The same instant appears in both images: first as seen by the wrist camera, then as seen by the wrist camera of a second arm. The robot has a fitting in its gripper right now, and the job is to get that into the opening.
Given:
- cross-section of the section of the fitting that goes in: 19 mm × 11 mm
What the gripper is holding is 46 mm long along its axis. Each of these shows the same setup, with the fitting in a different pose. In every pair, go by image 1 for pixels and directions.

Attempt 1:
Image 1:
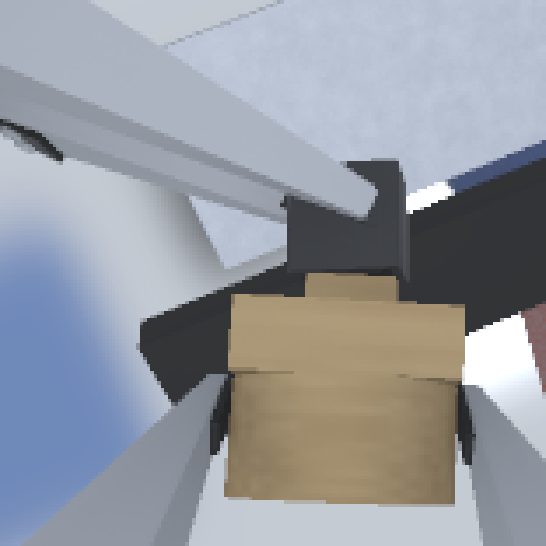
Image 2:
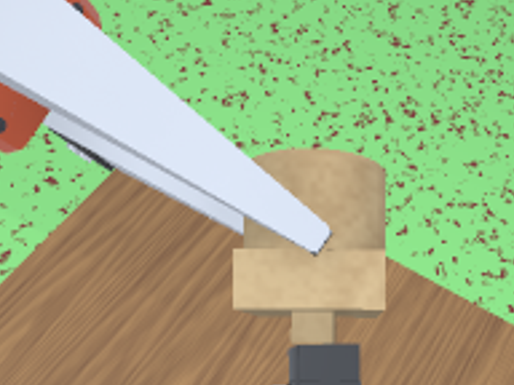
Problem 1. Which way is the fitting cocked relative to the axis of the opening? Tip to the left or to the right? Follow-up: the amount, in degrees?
3 deg right
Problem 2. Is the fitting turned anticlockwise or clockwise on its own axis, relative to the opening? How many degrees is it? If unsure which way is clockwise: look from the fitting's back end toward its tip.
12 deg clockwise
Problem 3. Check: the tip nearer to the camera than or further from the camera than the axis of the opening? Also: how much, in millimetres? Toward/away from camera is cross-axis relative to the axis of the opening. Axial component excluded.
2 mm nearer
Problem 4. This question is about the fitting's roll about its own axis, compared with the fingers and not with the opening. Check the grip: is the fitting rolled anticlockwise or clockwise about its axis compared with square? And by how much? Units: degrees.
0 deg

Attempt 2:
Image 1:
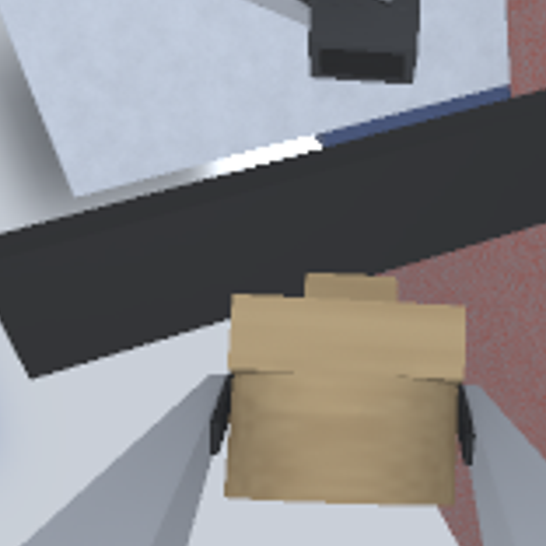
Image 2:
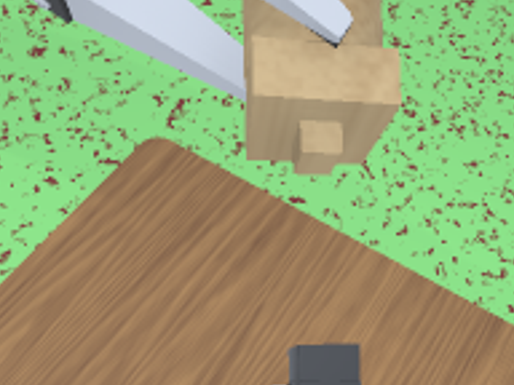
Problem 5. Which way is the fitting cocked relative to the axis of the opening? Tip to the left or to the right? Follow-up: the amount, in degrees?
0 deg
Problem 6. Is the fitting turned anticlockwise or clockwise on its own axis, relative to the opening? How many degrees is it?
0 deg
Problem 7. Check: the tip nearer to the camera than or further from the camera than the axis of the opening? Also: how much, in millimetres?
0 mm
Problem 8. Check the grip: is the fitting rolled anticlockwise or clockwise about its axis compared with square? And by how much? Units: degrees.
0 deg
